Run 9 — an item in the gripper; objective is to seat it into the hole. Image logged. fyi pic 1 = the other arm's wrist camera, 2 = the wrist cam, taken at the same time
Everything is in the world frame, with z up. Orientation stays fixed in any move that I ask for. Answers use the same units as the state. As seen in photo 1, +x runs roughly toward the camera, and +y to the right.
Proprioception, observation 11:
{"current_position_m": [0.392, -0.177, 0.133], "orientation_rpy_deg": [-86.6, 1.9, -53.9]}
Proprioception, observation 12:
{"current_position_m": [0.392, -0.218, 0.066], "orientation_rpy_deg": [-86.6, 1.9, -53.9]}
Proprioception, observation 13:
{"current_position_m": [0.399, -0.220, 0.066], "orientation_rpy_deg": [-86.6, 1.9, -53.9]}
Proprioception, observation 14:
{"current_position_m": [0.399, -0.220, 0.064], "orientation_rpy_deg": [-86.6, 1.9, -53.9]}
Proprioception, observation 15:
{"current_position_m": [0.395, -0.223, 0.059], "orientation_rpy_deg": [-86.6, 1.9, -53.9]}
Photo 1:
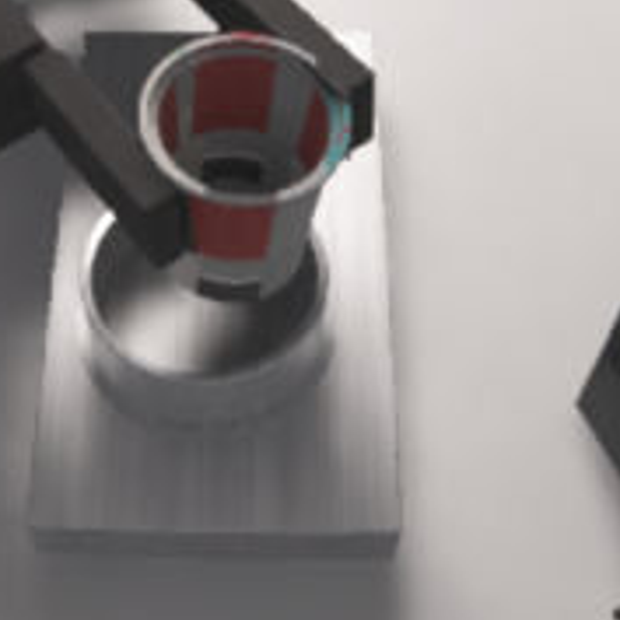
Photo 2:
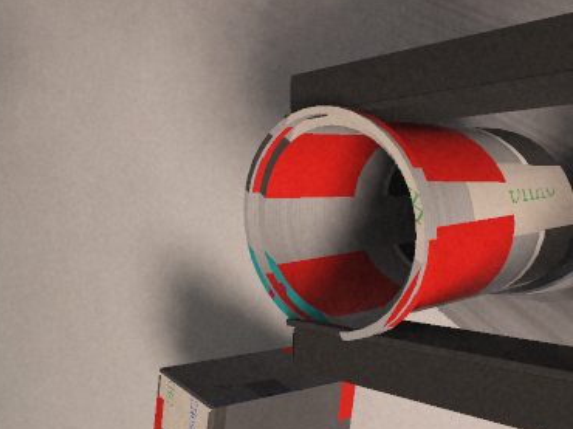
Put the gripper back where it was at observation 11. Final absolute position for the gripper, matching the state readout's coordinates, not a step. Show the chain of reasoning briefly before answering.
Now at [0.395, -0.223, 0.059]
Move by [-0.003, 0.046, 0.074]
x: 0.395 - 0.003 = 0.392
y: -0.223 + 0.046 = -0.177
z: 0.059 + 0.074 = 0.133
=> [0.392, -0.177, 0.133]
